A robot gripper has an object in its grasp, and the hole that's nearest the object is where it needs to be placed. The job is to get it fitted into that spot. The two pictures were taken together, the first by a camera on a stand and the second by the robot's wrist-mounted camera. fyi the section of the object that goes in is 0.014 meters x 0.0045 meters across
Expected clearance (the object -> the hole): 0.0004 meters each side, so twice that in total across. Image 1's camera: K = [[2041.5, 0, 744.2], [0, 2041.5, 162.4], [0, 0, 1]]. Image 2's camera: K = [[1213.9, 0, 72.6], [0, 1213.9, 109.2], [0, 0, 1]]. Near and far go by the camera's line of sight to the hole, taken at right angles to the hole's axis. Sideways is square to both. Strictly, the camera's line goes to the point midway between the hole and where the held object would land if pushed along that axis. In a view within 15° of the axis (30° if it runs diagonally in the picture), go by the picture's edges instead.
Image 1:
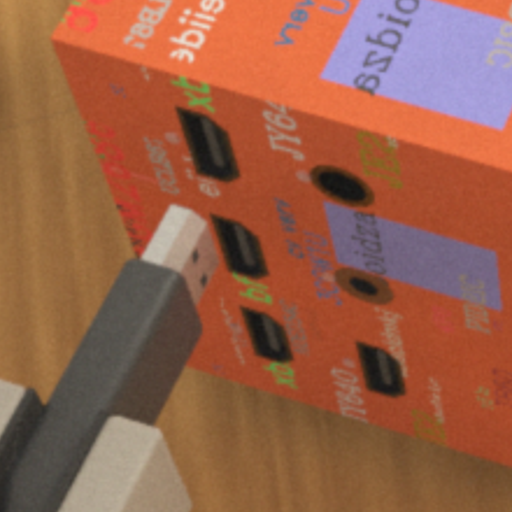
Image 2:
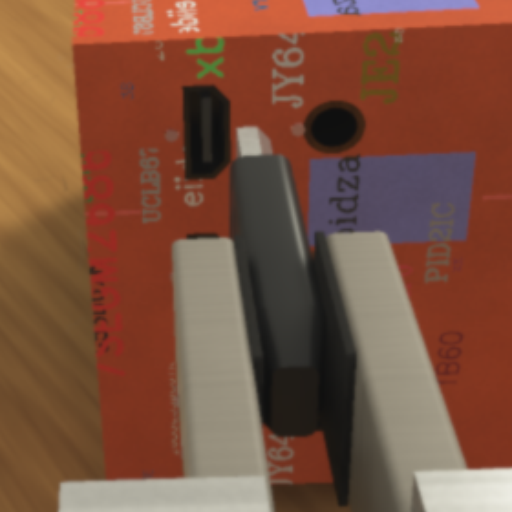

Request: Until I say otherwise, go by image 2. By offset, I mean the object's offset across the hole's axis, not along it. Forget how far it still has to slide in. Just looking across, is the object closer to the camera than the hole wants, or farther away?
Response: closer
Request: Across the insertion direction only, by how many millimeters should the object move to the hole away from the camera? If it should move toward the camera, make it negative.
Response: +1.6 mm
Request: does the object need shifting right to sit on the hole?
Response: no
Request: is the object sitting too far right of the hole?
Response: yes
